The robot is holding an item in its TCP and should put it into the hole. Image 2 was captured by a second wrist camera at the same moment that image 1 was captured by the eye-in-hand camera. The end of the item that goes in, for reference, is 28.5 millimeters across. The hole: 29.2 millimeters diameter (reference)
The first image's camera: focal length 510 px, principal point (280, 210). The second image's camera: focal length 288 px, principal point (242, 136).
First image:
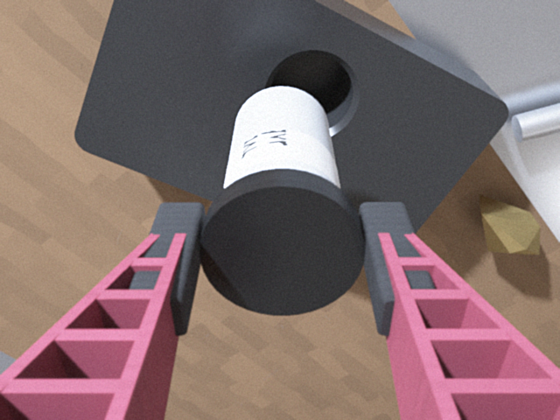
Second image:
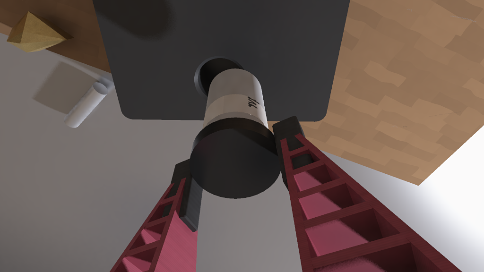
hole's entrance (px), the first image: (311, 97)
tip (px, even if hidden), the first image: (281, 130)
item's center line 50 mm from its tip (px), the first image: (282, 226)
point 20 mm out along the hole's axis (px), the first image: (316, 122)
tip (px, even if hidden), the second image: (235, 92)
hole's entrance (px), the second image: (220, 81)
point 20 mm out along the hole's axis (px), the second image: (218, 96)
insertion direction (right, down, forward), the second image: [0.00, -0.57, 0.82]
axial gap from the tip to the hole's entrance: 25.1 mm
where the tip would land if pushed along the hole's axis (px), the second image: (236, 74)
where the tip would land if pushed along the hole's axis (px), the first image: (280, 98)
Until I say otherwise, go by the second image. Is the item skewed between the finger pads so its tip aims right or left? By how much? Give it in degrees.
0°
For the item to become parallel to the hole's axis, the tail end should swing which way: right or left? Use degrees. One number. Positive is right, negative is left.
-1
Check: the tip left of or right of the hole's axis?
right
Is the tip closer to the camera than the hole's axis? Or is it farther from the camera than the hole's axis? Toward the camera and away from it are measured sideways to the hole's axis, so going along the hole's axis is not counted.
closer
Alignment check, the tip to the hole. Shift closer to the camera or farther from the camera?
farther
